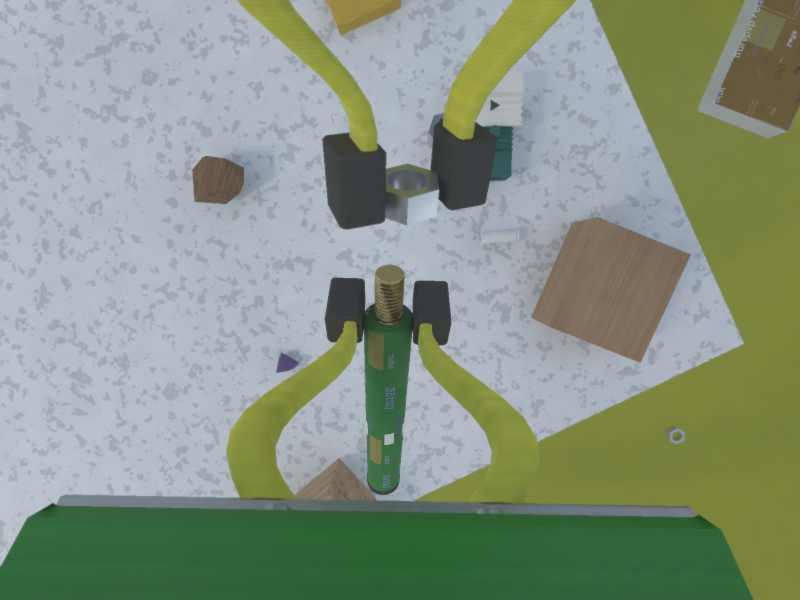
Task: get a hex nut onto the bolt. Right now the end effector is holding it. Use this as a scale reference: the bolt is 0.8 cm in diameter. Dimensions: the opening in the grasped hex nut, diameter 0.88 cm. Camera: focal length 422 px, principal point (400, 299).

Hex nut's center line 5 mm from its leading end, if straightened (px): (407, 187)
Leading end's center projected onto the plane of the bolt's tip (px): (402, 277)
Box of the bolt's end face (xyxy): [375, 264, 404, 282]
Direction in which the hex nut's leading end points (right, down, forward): [-0.02, 0.71, 0.70]
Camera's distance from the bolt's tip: 10.9 cm
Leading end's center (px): (406, 207)
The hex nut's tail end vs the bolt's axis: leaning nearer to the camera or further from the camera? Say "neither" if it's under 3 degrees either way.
neither
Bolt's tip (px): (389, 273)
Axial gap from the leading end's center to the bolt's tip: 20.4 mm
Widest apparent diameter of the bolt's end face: 29 px
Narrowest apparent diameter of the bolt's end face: 19 px
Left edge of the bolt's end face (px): (375, 272)
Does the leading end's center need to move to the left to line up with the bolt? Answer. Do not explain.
Yes
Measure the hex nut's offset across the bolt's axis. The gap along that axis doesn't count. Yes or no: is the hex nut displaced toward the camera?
Yes
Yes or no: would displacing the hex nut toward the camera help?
No
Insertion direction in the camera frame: [-0.04, 0.74, 0.68]
